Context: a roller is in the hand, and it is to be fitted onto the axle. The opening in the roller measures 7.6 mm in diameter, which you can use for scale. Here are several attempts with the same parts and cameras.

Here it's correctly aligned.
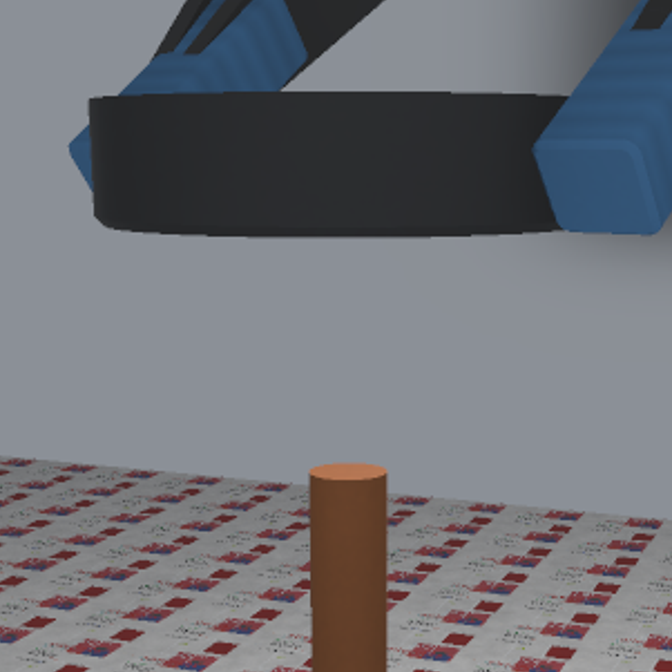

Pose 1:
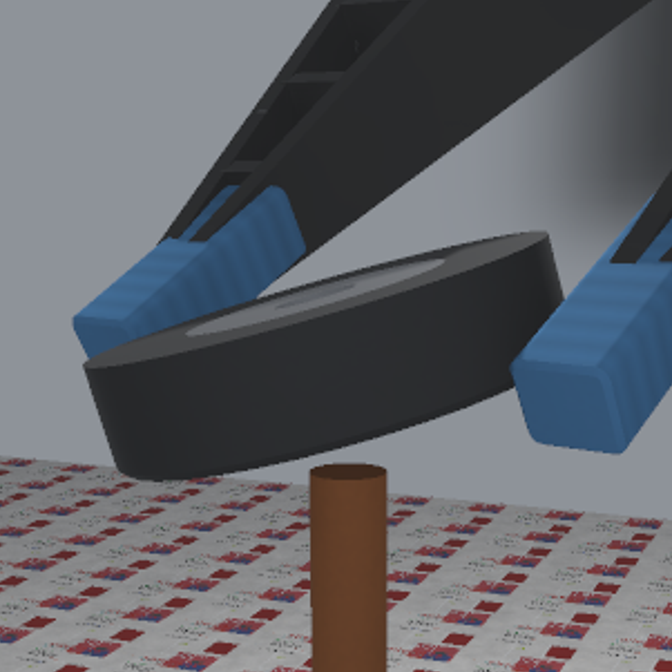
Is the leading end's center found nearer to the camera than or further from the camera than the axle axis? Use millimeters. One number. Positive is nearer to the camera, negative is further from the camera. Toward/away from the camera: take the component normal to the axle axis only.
-2.2

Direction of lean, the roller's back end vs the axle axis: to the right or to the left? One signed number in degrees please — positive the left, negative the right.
+15

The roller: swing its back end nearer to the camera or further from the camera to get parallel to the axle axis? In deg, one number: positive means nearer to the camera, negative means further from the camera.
+1

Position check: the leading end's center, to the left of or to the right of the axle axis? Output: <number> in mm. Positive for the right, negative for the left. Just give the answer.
-0.1
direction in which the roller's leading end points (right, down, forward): [0.27, 0.94, 0.23]

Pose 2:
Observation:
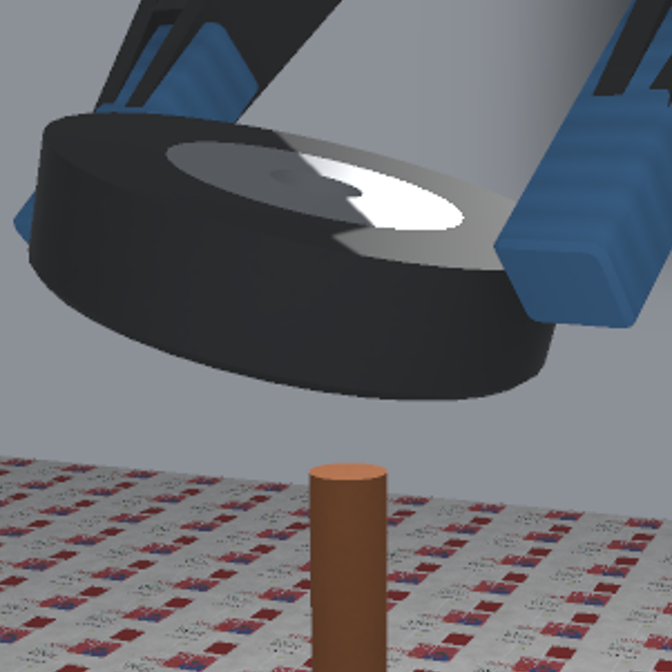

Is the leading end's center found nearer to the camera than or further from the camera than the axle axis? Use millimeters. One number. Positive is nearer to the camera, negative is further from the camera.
+7.2

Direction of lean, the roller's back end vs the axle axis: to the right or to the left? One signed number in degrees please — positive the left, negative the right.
-12

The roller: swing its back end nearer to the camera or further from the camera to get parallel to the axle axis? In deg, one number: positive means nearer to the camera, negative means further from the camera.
-10

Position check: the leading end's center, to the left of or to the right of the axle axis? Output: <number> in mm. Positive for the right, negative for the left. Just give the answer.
-4.7
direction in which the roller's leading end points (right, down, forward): [-0.22, 0.89, 0.39]

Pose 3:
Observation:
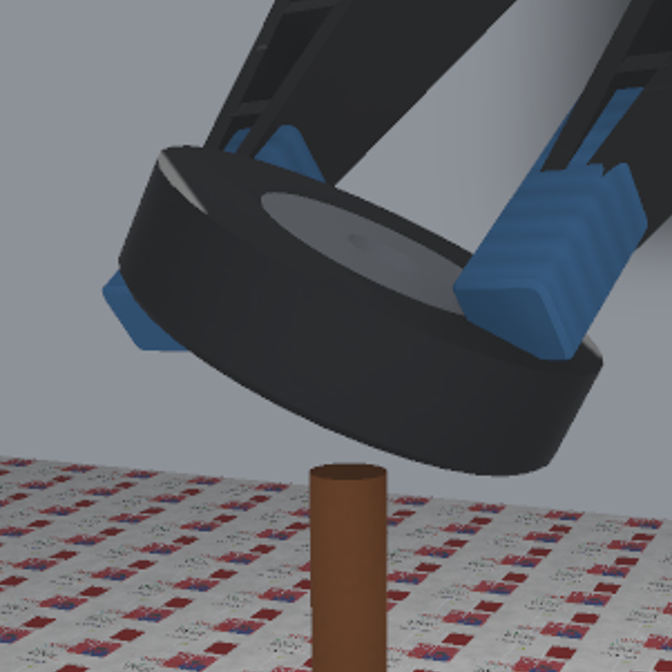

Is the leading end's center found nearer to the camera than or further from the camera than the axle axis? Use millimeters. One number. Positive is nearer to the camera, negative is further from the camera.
-3.0

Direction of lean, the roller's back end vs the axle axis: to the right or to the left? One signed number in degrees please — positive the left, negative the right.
-24

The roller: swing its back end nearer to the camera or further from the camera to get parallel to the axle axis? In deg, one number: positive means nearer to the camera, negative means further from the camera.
-9

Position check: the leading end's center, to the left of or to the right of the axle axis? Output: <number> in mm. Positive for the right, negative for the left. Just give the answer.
-0.7
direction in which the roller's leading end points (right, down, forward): [-0.42, 0.84, 0.35]

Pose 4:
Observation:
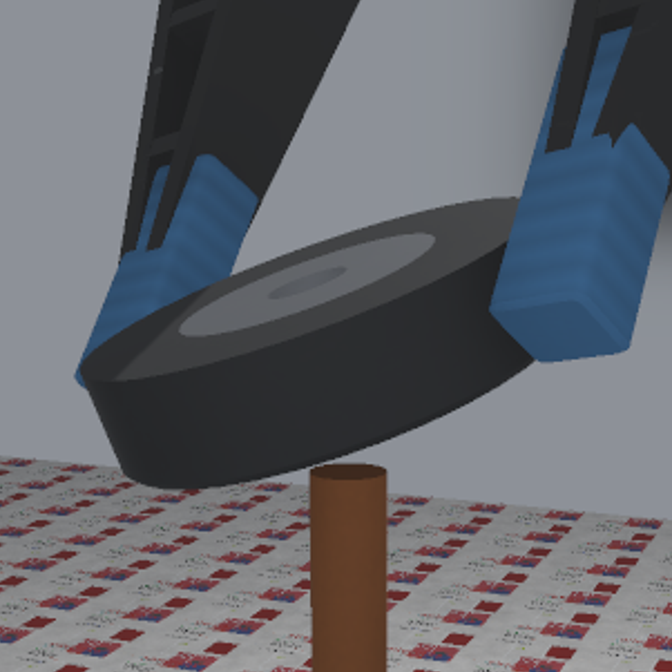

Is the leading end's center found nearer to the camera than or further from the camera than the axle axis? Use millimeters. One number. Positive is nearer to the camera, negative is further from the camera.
-2.7

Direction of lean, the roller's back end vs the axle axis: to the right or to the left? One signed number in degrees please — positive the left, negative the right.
+19

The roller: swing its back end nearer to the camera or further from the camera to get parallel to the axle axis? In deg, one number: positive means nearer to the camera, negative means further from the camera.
-5

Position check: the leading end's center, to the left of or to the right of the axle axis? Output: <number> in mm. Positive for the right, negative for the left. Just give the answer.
-0.2
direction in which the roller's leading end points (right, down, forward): [0.32, 0.89, 0.33]

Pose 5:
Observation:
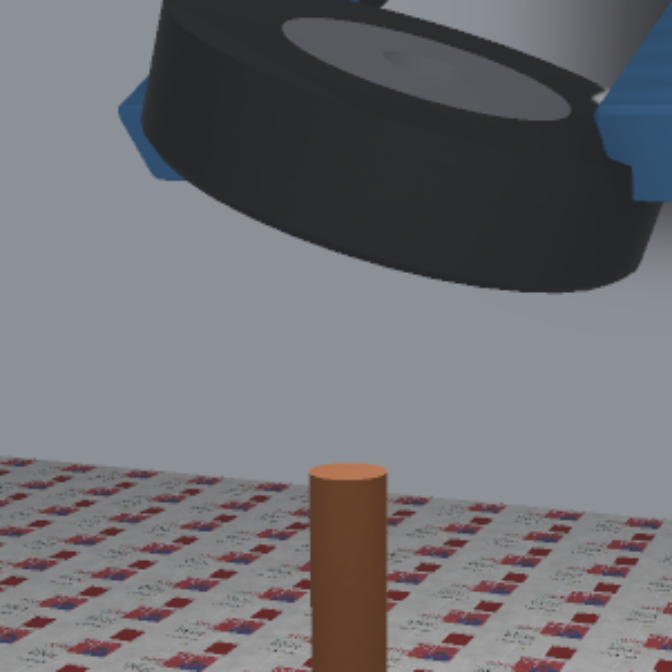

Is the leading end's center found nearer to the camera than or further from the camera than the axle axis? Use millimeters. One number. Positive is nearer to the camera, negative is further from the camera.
+3.7

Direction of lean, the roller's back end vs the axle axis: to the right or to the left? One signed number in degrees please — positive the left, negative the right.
-15

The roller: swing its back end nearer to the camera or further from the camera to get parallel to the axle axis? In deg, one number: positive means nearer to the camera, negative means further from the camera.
-15

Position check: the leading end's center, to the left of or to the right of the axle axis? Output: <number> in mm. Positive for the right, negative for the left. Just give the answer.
+4.1
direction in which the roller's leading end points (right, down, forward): [-0.26, 0.84, 0.47]

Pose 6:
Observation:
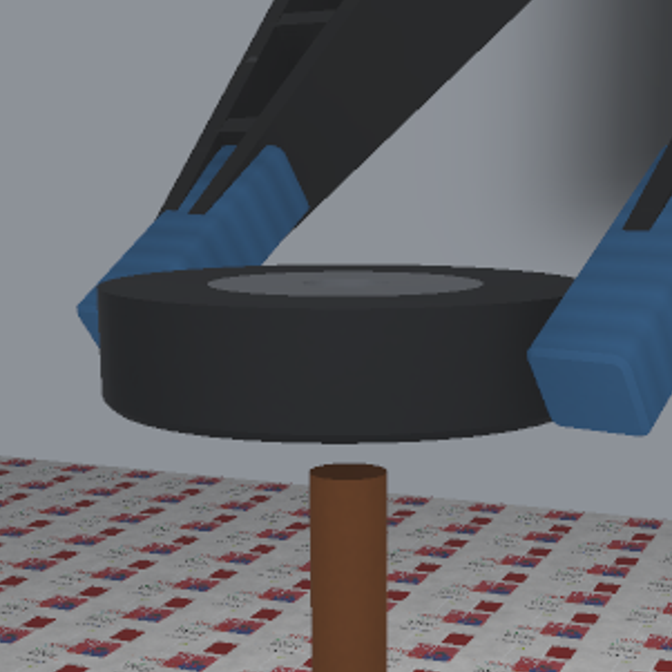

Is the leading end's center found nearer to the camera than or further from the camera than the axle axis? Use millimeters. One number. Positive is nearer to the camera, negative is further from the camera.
0.0

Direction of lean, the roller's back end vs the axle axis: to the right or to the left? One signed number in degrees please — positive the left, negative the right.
0

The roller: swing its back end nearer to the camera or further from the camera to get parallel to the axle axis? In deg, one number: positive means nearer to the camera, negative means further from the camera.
0

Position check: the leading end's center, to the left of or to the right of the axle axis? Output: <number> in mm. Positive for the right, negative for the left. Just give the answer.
-0.1
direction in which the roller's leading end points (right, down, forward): [0.00, 0.97, 0.25]

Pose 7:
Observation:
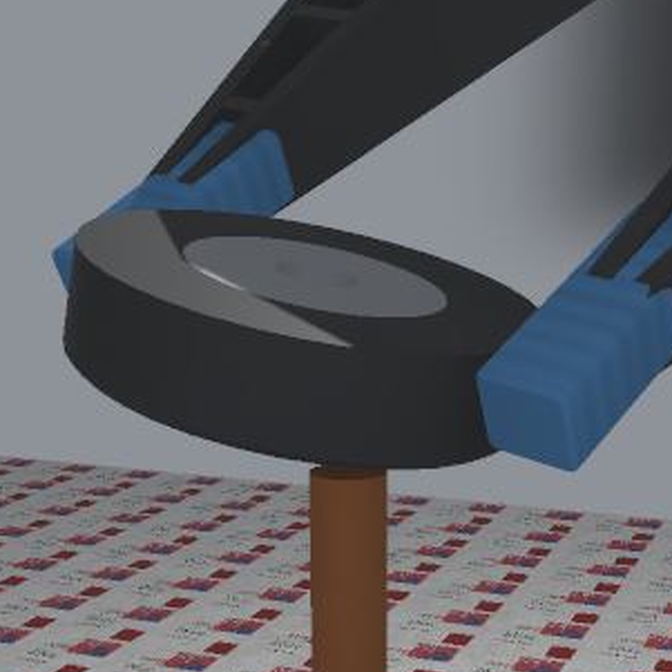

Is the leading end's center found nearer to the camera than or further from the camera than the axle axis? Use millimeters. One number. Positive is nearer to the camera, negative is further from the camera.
-5.5

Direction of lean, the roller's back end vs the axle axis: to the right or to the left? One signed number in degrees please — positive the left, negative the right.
-11

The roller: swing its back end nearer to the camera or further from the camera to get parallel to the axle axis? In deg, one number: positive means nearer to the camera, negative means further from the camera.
-9

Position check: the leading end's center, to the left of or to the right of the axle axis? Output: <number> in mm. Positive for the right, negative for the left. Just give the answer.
-4.6
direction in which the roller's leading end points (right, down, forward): [-0.20, 0.90, 0.38]
